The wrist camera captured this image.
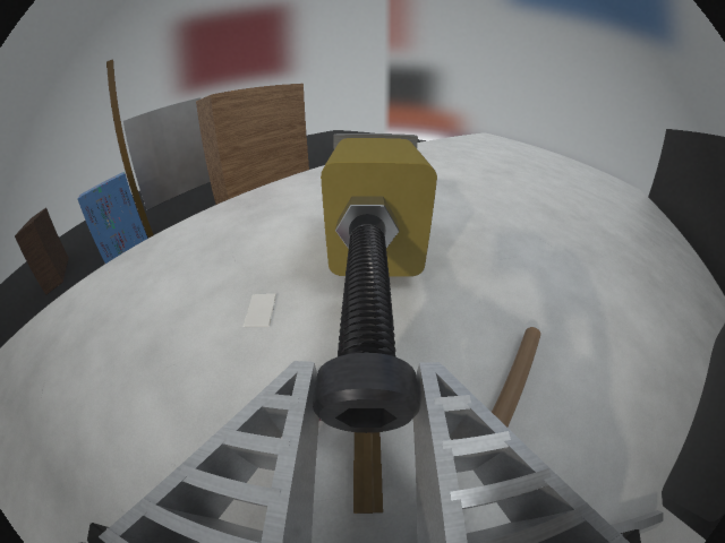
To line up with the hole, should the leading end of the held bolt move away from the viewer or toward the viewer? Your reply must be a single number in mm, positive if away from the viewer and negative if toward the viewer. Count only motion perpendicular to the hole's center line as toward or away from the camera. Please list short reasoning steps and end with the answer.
Tip at [367, 238], hole at [367, 230]
Gap along the axis ≈ 8.1 mm
Pushed straight in, it lands at [367, 230]
Its miss has a component of 0.6 px toward the viewer
Scale that way ≈ 1.87 px/mm
Offset = 0.6 / 1.87 = 0.3 mm
=> 0.3

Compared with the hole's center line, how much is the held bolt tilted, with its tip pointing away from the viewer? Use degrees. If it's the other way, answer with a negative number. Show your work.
If it were straight, the held bolt would be seen about 30° from end-on
It's seen about 30° from end-on
Its rear end leans 30 - 30 = 0°
=> 0

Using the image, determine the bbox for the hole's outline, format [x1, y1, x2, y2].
[348, 214, 385, 246]

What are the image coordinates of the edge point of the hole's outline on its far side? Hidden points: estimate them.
[367, 246]

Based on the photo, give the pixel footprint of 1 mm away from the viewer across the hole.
1.9

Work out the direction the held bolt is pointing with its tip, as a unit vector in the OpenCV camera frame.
[0.01, -0.62, 0.78]
